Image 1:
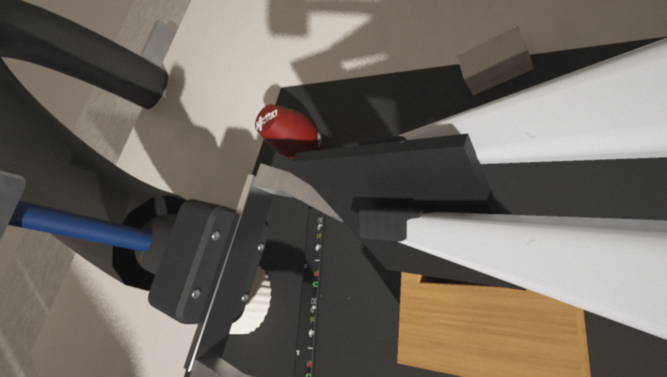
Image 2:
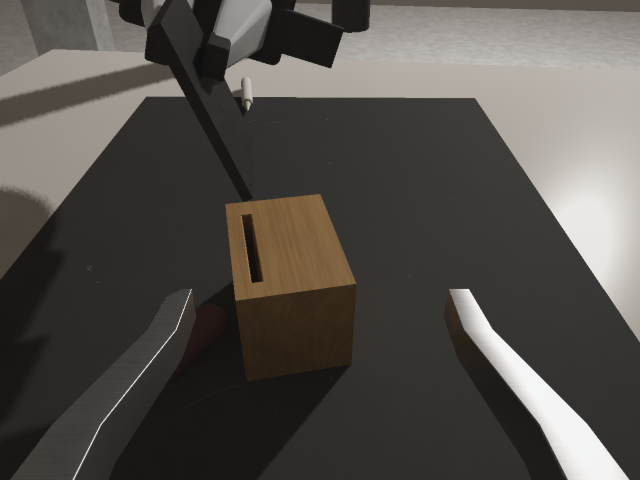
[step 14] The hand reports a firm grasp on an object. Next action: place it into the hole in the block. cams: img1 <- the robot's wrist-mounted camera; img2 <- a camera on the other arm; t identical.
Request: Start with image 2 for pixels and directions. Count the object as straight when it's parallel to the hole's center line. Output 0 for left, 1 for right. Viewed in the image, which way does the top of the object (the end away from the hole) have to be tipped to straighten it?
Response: 1
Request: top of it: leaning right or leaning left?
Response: left
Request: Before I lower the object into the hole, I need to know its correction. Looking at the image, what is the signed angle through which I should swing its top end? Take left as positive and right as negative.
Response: -19°
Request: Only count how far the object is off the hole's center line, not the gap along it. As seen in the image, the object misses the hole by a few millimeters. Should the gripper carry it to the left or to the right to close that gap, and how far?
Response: To the left, 2 mm
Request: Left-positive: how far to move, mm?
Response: 2 mm
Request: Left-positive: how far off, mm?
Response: -2 mm
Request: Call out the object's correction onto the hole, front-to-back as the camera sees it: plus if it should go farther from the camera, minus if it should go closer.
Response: -3 mm
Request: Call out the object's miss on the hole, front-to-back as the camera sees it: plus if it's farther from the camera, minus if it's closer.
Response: +3 mm
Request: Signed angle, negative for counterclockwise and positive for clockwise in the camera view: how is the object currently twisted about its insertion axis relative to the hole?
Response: 6°
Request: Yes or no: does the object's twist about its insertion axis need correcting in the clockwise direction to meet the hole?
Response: No
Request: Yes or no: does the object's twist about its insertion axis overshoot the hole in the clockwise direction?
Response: Yes
